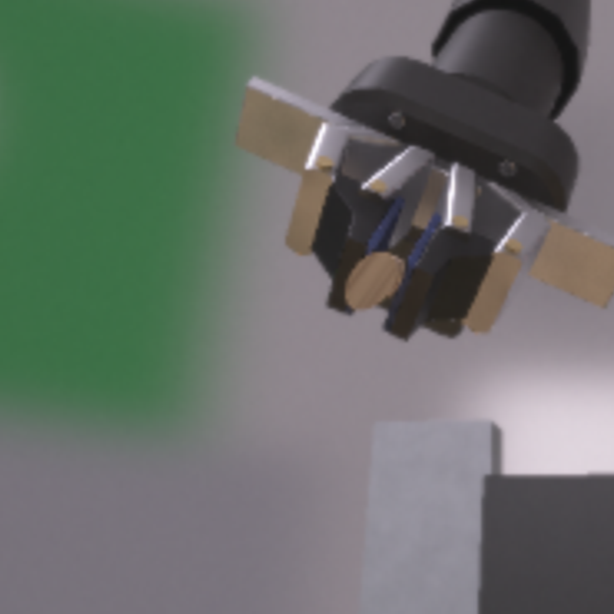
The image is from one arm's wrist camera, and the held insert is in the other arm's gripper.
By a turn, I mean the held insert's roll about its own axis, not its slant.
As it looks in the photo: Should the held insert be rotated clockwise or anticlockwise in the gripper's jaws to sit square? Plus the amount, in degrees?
Anticlockwise, 12.0°

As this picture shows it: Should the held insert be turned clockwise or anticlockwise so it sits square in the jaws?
Anticlockwise
